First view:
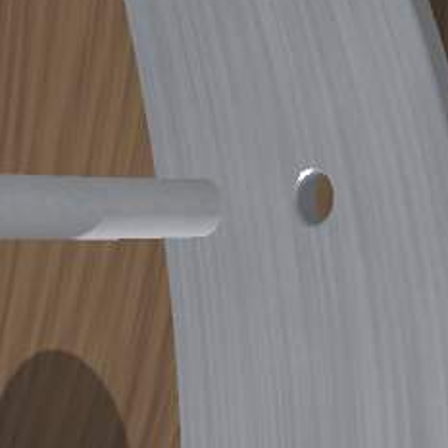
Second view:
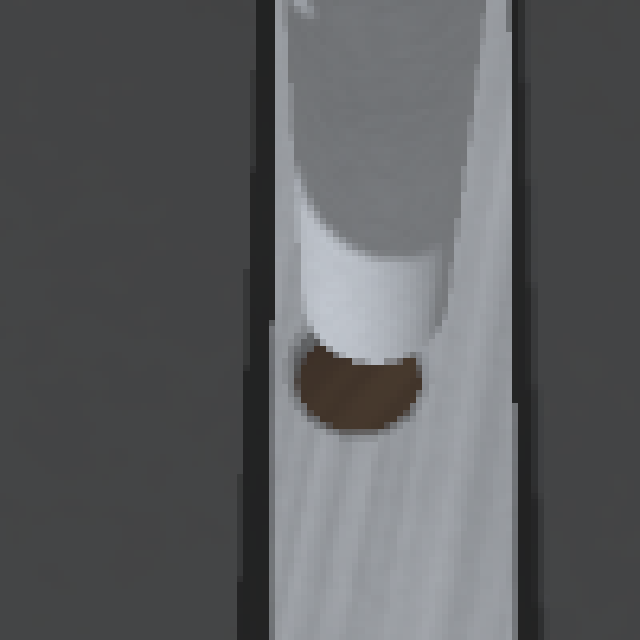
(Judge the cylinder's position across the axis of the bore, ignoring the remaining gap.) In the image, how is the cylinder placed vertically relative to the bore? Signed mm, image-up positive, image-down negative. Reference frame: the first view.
-0.7 mm
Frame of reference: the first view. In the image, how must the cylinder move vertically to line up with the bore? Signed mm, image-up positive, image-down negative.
+0.7 mm
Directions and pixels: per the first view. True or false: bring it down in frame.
False
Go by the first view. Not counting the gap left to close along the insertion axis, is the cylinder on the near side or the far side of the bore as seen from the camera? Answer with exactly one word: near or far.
near
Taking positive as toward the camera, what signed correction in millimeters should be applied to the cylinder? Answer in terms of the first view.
-1.3 mm
